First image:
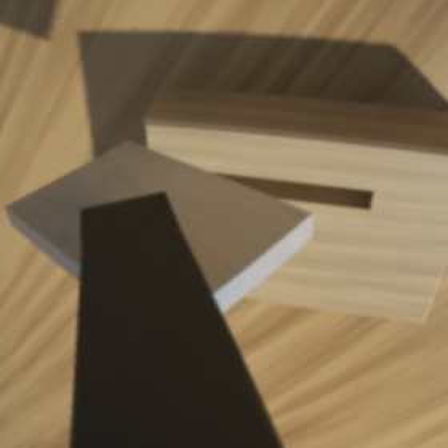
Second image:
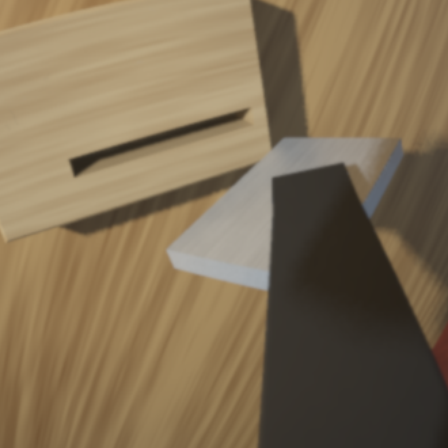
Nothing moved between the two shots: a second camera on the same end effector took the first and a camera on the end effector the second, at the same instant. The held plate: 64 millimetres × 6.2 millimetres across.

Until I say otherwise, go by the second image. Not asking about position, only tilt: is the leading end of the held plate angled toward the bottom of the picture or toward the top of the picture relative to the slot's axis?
down
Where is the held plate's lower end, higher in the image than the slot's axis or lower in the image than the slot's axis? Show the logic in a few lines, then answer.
Leading end at (236, 193), slot at (165, 140)
Gap along the axis ≈ 23.5 mm
Pushed straight in, it lands at (210, 169)
Its miss has a component of 34.8 px toward the bottom of the picture
Scale that way ≈ 2.81 px/mm
Offset = 34.8 / 2.81 = 12.4 mm
Answer: lower
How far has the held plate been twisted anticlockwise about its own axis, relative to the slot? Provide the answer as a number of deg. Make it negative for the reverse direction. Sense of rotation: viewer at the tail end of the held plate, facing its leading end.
6
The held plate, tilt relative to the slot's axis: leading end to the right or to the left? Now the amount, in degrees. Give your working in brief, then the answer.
Leading end at (236, 193)
30 mm back along its center line: (327, 200)
If it were straight, that would be at (285, 237)
The difference has a component of 51.8 px to the right
At about 3.42 px/mm, that's 51.8 / 3.42 = 15.1 mm
Its tail end leans asin(15.1 / 30) = 30° that way, so its leading end points to the left
Answer: left, 30°
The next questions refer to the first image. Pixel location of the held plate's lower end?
(208, 181)
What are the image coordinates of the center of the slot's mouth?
(267, 188)
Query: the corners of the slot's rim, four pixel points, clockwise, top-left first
(164, 167), (374, 191), (370, 210), (165, 185)
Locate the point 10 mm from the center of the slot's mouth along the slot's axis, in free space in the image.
(263, 206)
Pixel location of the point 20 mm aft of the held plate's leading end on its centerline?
(149, 218)
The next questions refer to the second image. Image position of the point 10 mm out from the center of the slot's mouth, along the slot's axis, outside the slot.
(173, 149)
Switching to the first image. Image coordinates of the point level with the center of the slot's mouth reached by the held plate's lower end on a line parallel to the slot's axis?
(225, 139)
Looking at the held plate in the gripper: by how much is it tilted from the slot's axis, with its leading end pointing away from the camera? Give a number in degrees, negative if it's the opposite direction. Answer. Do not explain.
-13
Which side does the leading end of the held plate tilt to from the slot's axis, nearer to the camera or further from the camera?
nearer
